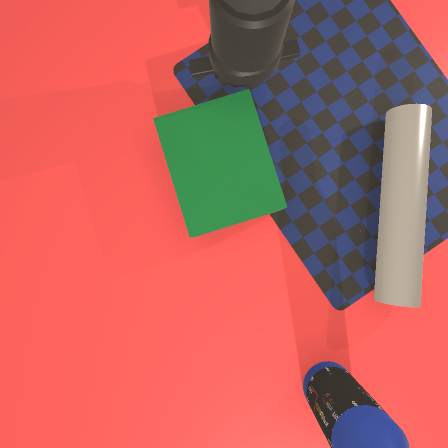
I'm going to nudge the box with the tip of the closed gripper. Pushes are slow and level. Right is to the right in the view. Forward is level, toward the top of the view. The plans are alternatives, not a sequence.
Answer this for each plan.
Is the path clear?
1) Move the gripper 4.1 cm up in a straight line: Yes
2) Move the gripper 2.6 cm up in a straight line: Yes
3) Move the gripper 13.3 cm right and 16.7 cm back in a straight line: No
